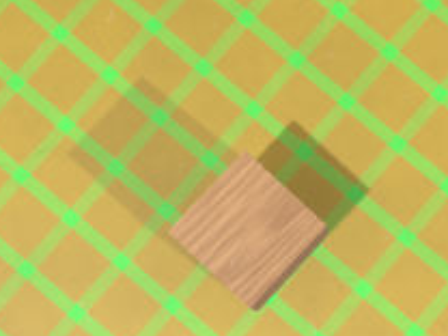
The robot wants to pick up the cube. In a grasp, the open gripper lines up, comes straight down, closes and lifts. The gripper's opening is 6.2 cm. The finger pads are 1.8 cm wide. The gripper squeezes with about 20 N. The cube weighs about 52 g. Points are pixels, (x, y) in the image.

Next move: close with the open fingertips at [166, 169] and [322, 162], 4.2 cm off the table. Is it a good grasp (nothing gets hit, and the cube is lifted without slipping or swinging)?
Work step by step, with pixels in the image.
Way in: clear.
The fingers overlap it by 0.2 cm from their tips.
They meet a corner or a slope.
That's too steep for friction to hold.
Answer: No
